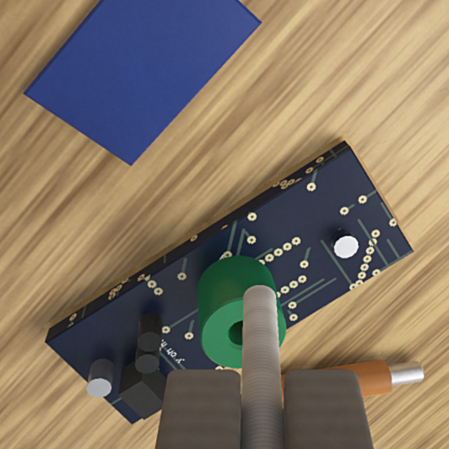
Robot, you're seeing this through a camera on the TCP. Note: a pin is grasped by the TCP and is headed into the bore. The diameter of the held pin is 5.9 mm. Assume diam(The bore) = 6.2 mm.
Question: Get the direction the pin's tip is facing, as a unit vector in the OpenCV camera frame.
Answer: [0.00, -0.41, 0.91]

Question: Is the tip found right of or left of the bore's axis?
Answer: Right

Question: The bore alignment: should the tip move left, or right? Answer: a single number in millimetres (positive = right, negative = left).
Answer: -4

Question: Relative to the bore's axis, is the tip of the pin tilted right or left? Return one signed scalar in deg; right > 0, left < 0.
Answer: +8

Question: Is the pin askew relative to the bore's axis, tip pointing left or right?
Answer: Right

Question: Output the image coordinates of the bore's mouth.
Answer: [243, 335]

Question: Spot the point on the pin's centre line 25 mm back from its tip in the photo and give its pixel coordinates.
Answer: [262, 426]

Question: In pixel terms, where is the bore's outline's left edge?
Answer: [228, 338]

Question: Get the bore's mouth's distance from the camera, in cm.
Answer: 11.0 cm

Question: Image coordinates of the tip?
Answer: [259, 297]

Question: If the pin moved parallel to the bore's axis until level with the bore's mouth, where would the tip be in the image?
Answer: [254, 277]

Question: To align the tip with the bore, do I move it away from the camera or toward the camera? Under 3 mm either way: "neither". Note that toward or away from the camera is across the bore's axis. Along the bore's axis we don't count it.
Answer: Away

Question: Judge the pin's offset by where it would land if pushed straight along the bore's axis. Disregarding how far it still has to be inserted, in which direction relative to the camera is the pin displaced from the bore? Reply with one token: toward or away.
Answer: toward

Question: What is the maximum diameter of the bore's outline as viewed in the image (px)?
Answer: 31 px

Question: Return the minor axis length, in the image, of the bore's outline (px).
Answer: 25 px

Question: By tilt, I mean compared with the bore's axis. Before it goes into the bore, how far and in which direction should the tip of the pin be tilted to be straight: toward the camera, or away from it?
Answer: 3° away from the camera

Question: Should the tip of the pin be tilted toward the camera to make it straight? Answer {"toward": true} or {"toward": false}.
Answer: {"toward": false}
